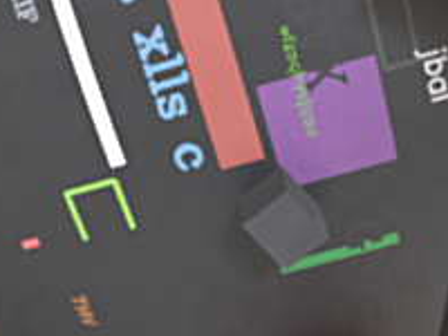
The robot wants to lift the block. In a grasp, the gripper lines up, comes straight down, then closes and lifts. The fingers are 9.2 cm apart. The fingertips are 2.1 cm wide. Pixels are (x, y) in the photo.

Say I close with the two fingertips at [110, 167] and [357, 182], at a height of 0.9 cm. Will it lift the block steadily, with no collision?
No
